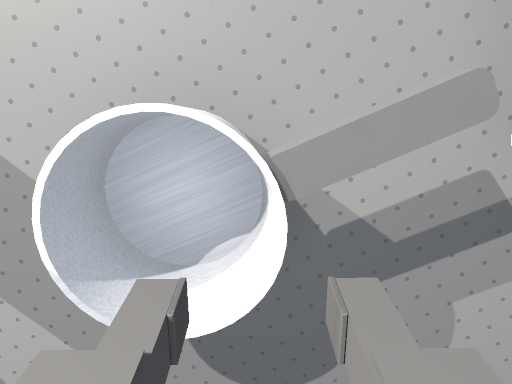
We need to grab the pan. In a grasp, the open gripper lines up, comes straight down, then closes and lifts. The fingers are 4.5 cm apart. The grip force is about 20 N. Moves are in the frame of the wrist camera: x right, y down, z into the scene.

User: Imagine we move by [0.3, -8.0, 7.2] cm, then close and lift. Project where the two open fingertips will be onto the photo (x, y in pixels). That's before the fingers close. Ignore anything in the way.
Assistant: [218, 104] and [306, 103]

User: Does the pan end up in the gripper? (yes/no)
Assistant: no

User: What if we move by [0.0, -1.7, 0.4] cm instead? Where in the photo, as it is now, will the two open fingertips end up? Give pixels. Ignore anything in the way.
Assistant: [190, 246] and [324, 245]

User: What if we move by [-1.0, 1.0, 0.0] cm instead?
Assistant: [157, 330] and [296, 329]

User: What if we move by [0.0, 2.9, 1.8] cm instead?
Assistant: [197, 361] and [318, 361]

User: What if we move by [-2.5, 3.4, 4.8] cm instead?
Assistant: [151, 345] and [251, 344]

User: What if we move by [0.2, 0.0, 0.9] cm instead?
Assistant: [198, 292] and [327, 291]

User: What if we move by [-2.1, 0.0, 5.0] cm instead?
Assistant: [160, 268] and [259, 267]
